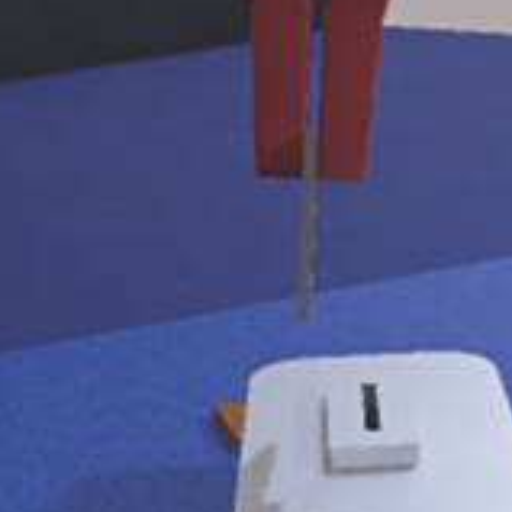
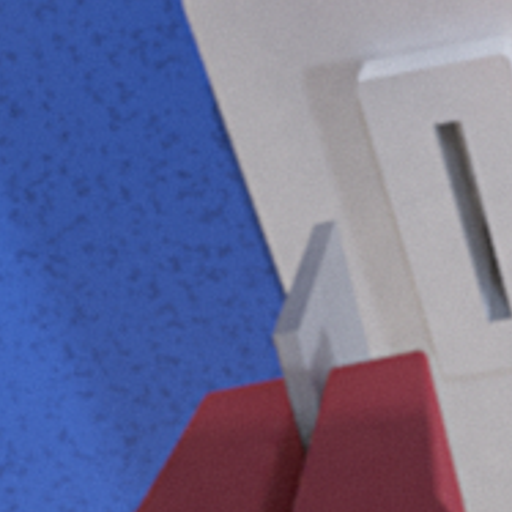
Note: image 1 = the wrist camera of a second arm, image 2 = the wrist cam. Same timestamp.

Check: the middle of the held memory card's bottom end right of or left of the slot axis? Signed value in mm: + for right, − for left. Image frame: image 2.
-10.4
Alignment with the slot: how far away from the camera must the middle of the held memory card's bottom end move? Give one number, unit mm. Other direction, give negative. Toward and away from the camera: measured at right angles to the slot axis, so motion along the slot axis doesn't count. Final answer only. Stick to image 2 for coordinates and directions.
-3.7
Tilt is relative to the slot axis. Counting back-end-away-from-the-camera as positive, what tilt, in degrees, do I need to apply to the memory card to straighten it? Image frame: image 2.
18 degrees
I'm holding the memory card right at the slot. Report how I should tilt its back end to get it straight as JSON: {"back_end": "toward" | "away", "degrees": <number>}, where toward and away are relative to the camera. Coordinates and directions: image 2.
{"back_end": "away", "degrees": 18}
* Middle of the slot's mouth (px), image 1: [370, 406]
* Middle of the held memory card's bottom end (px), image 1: [303, 322]
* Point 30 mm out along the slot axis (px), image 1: [363, 243]
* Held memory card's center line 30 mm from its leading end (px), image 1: [311, 150]
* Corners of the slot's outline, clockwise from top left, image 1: [360, 383], [376, 383], [381, 431], [365, 432]
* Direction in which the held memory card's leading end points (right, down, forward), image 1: [-0.05, 1.00, 0.01]
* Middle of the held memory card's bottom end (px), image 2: [355, 339]
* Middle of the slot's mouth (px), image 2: [474, 225]
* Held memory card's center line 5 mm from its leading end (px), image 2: [351, 357]
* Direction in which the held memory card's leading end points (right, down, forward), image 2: [0.05, -0.28, 0.96]
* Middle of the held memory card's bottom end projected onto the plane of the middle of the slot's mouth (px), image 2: [370, 243]
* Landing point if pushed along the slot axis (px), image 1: [308, 410]
